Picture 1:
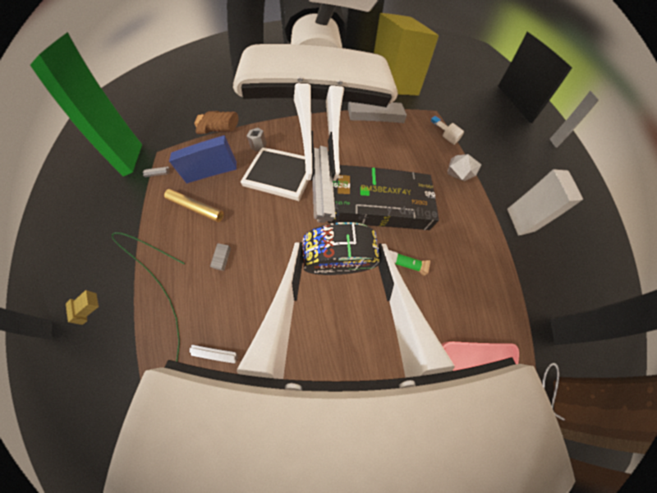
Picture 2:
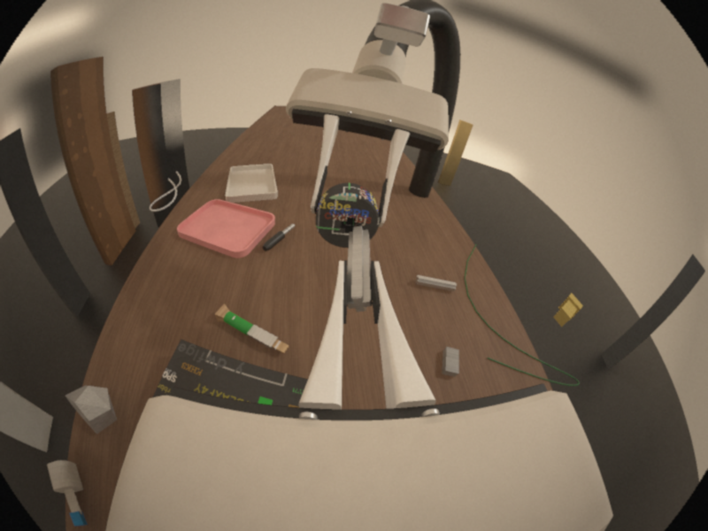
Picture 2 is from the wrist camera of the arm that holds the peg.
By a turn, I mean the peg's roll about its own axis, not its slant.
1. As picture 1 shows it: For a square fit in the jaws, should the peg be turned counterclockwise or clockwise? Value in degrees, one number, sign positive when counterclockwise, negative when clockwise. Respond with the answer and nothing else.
+13
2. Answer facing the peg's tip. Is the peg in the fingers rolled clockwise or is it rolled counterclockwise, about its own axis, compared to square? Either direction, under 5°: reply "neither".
clockwise
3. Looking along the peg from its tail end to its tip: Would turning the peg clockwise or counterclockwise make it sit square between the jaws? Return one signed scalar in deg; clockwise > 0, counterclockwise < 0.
+13
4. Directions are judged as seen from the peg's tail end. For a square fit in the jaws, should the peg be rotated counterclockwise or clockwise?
clockwise
